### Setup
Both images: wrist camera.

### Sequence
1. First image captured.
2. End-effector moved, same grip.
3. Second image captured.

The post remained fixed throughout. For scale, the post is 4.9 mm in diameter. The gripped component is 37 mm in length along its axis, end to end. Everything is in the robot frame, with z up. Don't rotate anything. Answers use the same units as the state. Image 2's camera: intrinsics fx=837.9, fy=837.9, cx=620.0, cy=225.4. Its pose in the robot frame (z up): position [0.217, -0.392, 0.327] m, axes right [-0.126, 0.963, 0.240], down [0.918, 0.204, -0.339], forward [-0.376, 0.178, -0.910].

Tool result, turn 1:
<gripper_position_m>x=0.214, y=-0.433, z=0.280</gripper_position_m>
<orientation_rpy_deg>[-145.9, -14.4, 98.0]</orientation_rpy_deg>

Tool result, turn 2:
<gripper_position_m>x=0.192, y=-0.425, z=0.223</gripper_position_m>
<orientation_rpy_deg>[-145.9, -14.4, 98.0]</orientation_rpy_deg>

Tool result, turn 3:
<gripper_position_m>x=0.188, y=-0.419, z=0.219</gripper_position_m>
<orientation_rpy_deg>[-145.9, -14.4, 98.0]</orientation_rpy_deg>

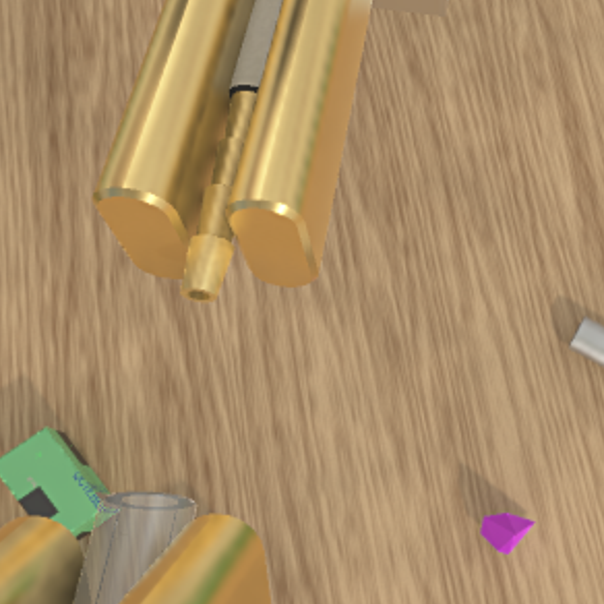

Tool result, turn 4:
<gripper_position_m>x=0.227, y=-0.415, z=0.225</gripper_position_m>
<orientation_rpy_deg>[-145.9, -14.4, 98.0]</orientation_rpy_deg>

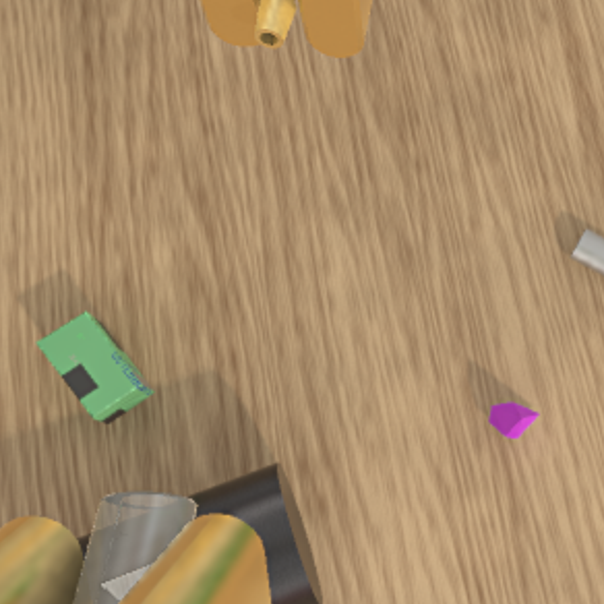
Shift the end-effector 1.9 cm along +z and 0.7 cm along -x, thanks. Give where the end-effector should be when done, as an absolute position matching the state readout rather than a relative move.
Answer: x=0.220, y=-0.415, z=0.244

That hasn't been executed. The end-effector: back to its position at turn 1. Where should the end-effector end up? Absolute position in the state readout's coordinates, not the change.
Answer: x=0.214, y=-0.433, z=0.280

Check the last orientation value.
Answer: [-145.9, -14.4, 98.0]
